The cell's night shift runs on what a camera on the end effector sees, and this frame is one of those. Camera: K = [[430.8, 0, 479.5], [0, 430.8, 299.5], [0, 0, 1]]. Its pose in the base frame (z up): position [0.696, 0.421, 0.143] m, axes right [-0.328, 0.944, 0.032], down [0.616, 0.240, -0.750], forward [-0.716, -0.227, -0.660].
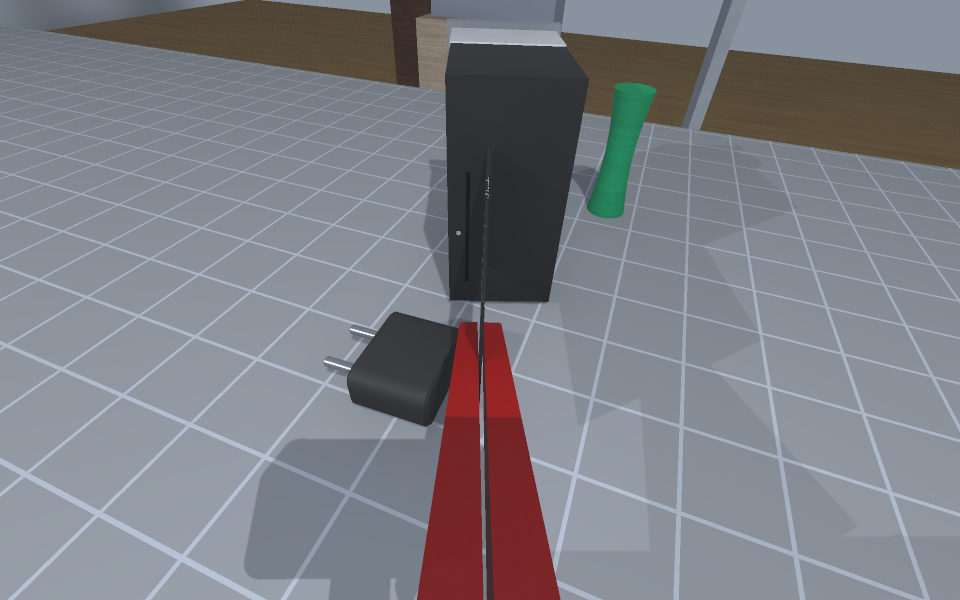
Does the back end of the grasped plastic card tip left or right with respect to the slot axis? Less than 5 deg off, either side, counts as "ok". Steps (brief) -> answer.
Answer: Tip at (485, 211)
50 mm back along its center line: (482, 289)
If it were straight, that would be at (489, 289)
The difference has a component of 6.8 px left
At about 3.08 px/mm, that's 6.8 / 3.08 = 2.2 mm
Its back end leans asin(2.2 / 50) = 3° that way, so its tip points right
=> ok

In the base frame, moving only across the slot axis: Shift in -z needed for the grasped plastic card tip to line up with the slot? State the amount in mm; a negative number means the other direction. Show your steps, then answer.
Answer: Move right ≈ -7.8 mm, along [-0.34, 0.94, 0.04]
Move away from the camera ≈ 10.9 mm, along [-0.01, 0.04, -1.00]
z: -7.8 × 0.04 + 10.9 × -1.0 = -11.2 mm
=> 11.2

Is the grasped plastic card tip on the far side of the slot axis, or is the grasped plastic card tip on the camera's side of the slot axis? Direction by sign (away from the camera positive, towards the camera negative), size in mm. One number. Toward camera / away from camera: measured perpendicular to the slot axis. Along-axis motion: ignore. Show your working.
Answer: Tip at (485, 211), slot at (467, 232)
Gap along the axis ≈ 1.3 mm
Pushed straight in, it lands at (485, 210)
Its miss has a component of 22.5 px towards the camera
Scale that way ≈ 2.06 px/mm
Offset = 22.5 / 2.06 = 10.9 mm
=> -10.9

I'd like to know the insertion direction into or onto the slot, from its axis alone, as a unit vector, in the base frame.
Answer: [-0.94, -0.34, 0.00]

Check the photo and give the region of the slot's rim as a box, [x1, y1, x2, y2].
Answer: [465, 174, 470, 280]

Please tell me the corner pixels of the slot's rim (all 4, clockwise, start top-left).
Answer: (466, 174), (470, 175), (468, 280), (465, 280)

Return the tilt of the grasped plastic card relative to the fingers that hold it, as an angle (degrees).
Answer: 3 deg
